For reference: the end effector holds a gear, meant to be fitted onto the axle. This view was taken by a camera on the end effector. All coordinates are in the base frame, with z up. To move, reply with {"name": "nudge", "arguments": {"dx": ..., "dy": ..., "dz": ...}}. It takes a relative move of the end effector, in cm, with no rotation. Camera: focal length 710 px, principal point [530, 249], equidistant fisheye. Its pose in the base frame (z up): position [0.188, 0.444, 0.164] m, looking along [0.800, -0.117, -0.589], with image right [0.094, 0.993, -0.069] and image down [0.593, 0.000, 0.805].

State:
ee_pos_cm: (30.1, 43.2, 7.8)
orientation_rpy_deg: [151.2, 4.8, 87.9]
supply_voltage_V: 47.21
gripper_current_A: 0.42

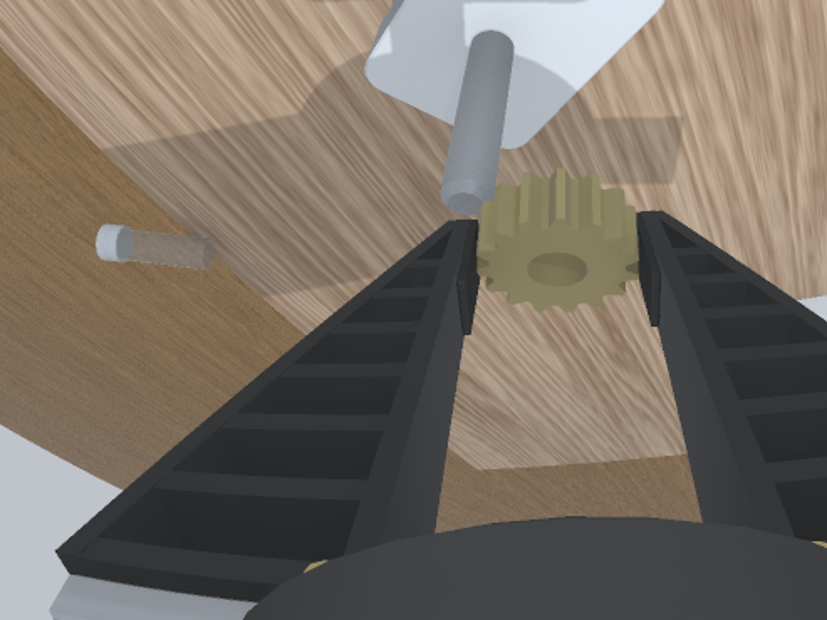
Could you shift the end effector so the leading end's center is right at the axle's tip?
{"name": "nudge", "arguments": {"dx": -0.1, "dy": -1.9, "dz": -0.4}}
